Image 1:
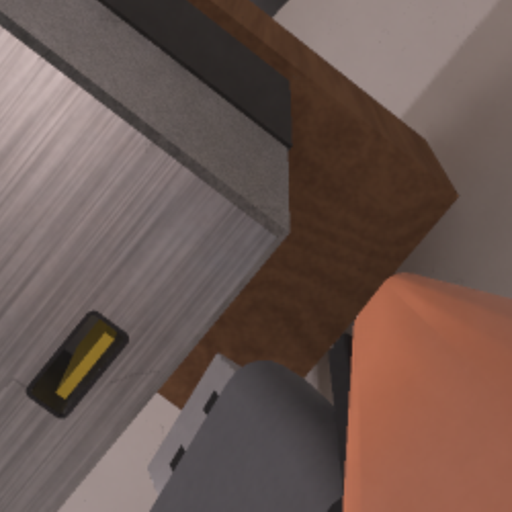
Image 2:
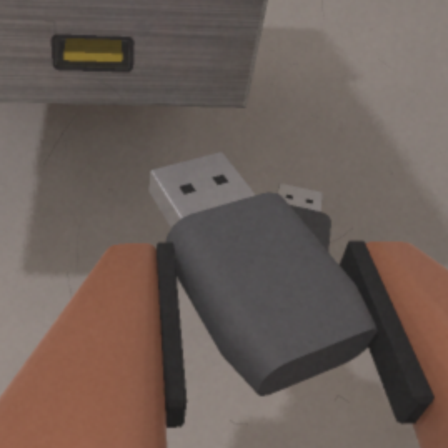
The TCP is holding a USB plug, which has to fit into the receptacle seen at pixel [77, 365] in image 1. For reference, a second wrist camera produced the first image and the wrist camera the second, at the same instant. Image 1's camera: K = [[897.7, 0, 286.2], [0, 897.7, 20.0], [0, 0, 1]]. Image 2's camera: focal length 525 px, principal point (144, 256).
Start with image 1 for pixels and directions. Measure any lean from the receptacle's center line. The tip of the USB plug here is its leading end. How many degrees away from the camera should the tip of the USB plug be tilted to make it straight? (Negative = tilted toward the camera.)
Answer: -17.0°
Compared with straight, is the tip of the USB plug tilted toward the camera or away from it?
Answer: The tip is tilted 17.0° away from the camera.
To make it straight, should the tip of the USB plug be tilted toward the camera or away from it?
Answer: The tip should be tilted 17.0° toward the camera.
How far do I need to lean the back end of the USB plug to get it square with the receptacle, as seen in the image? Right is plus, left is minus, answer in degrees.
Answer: -13.1°
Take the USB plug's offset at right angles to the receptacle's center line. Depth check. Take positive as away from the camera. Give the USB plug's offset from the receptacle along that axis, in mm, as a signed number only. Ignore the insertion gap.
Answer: -9.7
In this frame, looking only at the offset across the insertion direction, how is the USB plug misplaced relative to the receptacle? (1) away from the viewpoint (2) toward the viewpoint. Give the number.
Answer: 2
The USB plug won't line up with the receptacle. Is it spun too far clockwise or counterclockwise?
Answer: It's spun 2.7° too far counterclockwise.
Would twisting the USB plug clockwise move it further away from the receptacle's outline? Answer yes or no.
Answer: No
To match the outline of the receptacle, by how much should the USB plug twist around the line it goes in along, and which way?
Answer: Clockwise, 2.7°.
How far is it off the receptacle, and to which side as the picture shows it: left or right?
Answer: 14.0 mm to the right
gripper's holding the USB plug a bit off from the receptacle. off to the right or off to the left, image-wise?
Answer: to the right
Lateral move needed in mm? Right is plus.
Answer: -14.0 mm
